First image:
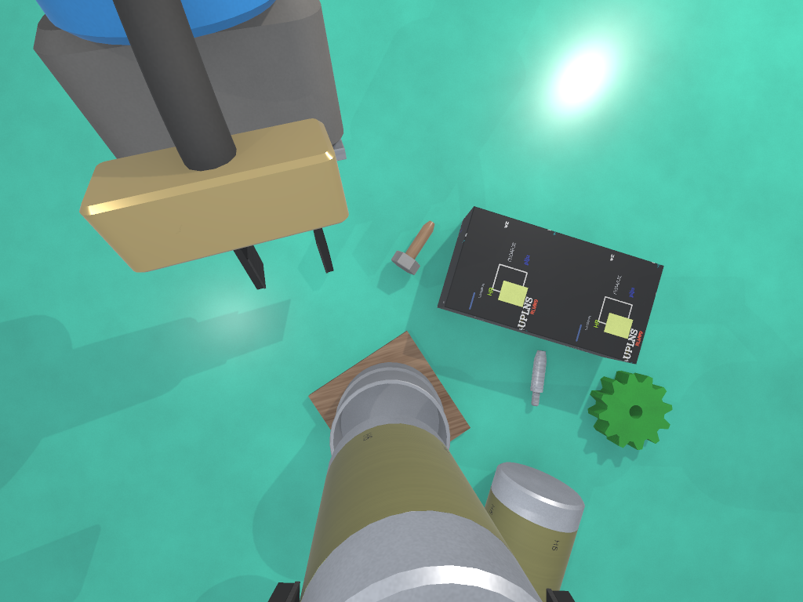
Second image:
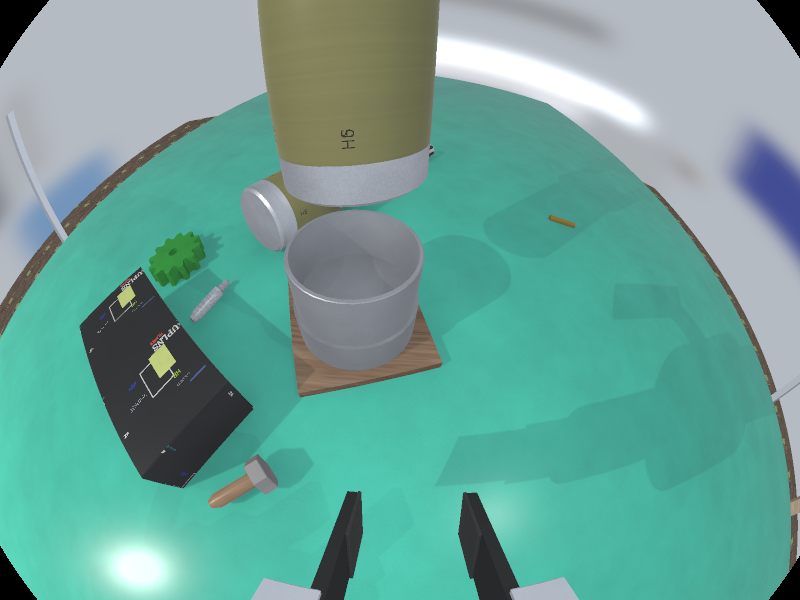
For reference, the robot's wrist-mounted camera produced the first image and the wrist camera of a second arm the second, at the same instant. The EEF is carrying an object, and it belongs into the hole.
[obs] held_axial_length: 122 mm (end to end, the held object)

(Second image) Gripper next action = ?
Tilt the object's back end 3.8° right, pivoting on its leading end. Move the object 2.9 mm towards the camera. Then push it straight in.
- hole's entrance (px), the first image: (390, 440)
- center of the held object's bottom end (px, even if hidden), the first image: (390, 475)
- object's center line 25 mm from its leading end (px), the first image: (395, 502)
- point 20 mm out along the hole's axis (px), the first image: (390, 453)
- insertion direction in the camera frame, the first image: [-0.05, 0.01, 1.00]
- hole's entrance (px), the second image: (353, 248)
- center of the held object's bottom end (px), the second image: (355, 173)
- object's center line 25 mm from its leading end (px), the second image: (352, 117)
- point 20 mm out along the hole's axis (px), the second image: (352, 215)
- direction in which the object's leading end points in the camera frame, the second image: [-0.03, 0.63, 0.77]
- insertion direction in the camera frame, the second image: [-0.10, 0.61, 0.78]
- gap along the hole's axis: 39.6 mm
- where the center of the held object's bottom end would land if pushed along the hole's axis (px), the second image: (356, 244)
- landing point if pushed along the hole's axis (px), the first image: (390, 445)
